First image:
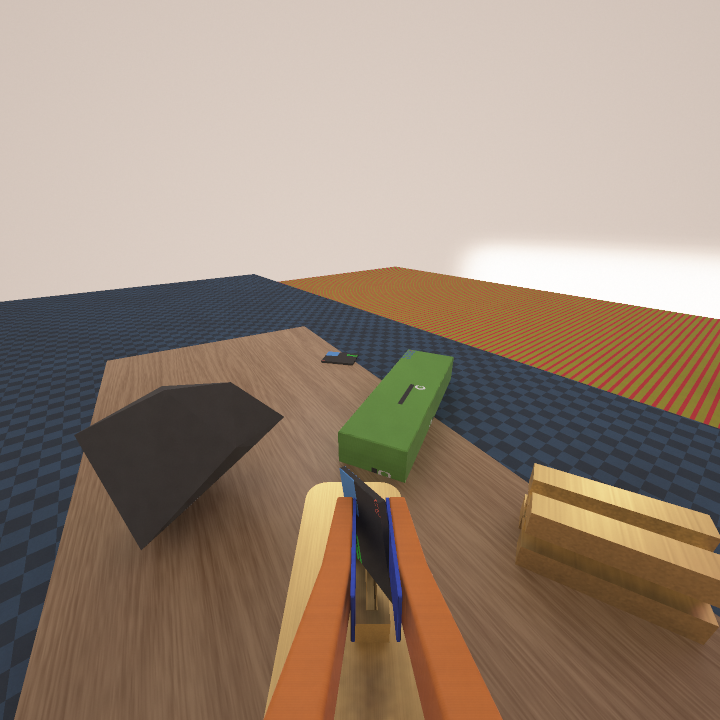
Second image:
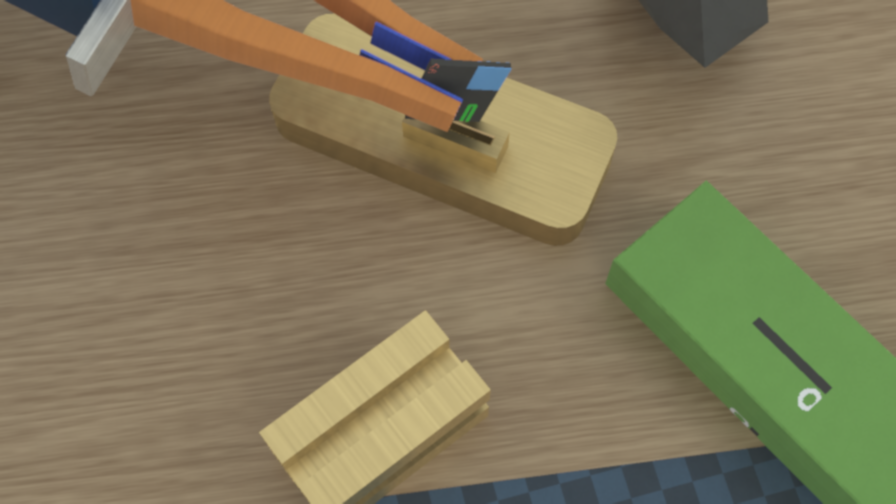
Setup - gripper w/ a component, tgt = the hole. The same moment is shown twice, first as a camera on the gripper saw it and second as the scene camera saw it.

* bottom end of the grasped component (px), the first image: (373, 573)
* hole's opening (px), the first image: (370, 567)
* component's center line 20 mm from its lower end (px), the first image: (365, 517)
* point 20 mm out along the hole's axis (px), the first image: (371, 526)
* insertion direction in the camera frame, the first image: [0.00, 0.91, 0.42]
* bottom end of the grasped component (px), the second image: (442, 117)
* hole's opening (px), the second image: (455, 126)
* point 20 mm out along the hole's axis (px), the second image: (455, 94)
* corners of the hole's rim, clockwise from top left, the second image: (421, 109), (493, 137), (490, 144), (418, 116)
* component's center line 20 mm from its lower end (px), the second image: (460, 84)
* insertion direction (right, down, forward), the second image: [0.01, 0.38, 0.93]
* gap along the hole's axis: 3.7 mm
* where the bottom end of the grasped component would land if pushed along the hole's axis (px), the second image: (442, 123)
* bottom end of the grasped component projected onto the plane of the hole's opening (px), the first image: (373, 580)
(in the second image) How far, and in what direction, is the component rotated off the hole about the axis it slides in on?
30 degrees counterclockwise
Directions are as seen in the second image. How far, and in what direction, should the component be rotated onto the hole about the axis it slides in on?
30 degrees clockwise
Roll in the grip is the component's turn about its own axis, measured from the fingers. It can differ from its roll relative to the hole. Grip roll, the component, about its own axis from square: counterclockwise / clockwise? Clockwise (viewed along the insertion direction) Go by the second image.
counterclockwise
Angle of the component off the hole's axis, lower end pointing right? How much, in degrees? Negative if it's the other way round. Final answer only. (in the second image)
-16
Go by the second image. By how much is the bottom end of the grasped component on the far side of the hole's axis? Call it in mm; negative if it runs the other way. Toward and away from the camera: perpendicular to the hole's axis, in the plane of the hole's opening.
1.2
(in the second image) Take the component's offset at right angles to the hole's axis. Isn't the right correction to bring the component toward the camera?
Yes
